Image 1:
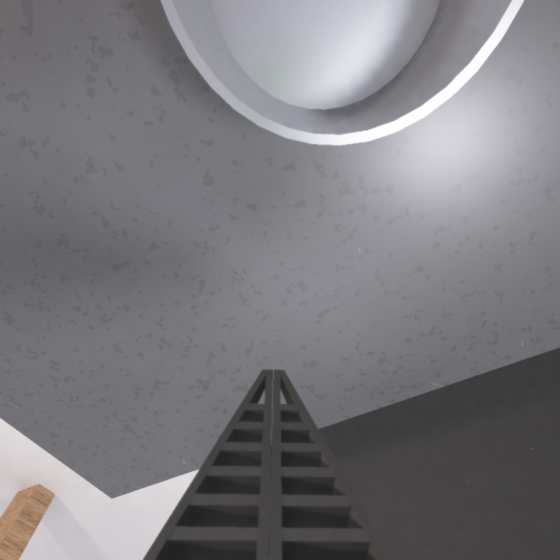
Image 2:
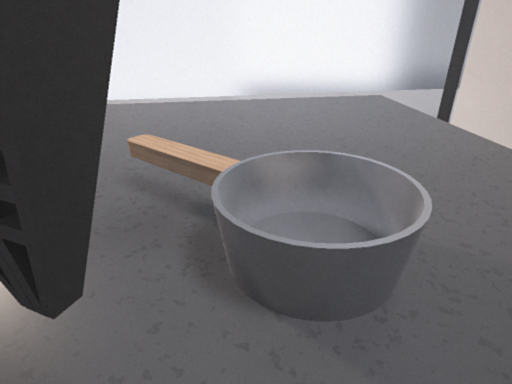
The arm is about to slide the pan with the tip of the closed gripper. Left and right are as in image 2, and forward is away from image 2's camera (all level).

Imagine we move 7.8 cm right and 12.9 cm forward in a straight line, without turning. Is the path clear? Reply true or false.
true
